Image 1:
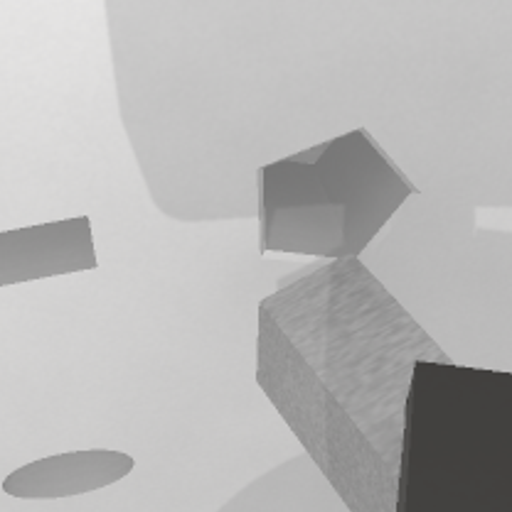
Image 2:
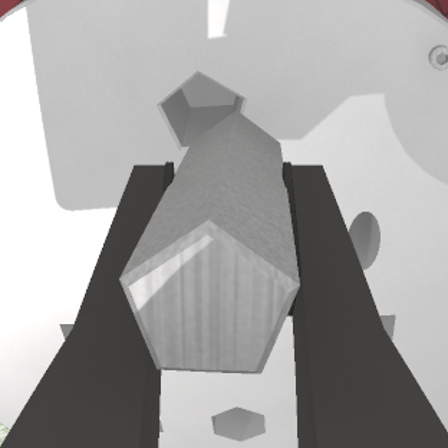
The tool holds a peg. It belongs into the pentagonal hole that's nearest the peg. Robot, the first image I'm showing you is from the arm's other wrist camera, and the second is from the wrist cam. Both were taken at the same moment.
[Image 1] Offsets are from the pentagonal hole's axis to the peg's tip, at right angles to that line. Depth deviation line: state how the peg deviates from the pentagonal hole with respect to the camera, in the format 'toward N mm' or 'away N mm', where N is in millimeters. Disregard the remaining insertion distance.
away 6.2 mm

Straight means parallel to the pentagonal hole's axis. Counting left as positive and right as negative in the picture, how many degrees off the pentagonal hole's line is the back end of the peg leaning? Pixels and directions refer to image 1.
-14°

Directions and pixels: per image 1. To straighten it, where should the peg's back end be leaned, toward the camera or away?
It should be leaned toward the camera.

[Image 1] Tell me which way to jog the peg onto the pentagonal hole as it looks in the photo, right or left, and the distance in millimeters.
Right, 6.8 millimeters

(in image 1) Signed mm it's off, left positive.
6.8 mm

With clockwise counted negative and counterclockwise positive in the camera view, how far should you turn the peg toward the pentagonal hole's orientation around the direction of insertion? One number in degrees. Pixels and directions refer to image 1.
+5°

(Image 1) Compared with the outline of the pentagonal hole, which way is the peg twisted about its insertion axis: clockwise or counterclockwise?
It's twisted clockwise.

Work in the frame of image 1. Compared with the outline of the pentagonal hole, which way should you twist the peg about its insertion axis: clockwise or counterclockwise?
Twist it counterclockwise.
